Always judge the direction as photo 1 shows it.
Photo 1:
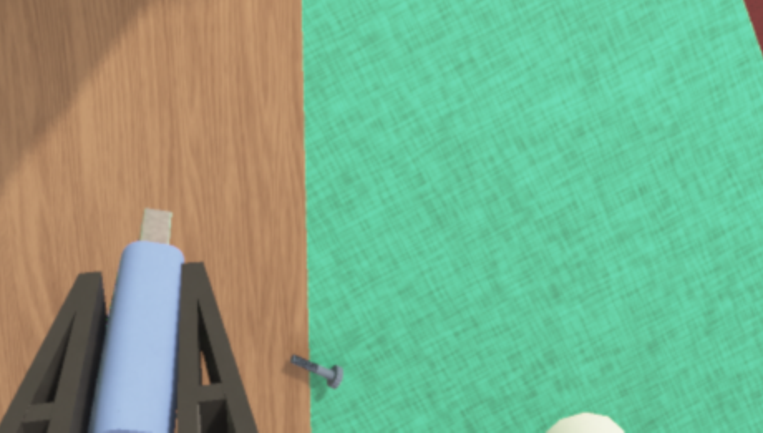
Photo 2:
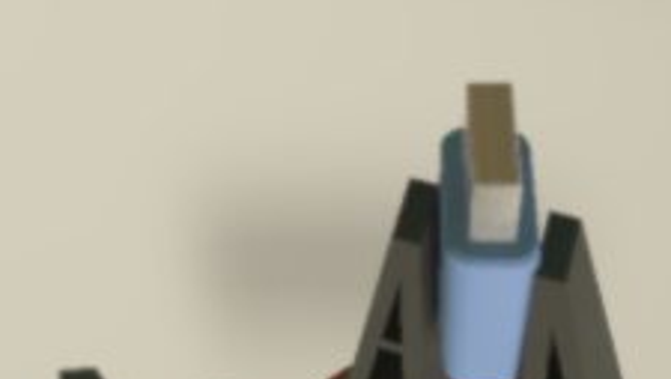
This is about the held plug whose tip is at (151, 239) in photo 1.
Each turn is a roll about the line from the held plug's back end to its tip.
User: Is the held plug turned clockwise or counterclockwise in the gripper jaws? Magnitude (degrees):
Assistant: clockwise, 16°

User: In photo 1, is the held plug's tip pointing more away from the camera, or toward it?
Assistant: away

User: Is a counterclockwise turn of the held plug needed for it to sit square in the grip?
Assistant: yes
